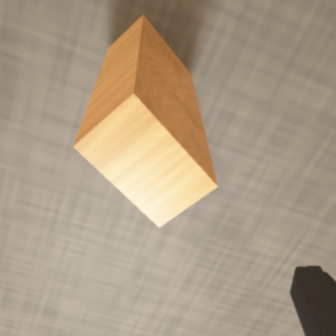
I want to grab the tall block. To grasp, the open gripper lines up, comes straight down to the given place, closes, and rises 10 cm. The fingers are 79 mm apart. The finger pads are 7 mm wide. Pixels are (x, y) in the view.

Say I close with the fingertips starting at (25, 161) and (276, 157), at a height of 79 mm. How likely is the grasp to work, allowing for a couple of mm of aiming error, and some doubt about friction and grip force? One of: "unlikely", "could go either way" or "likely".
could go either way
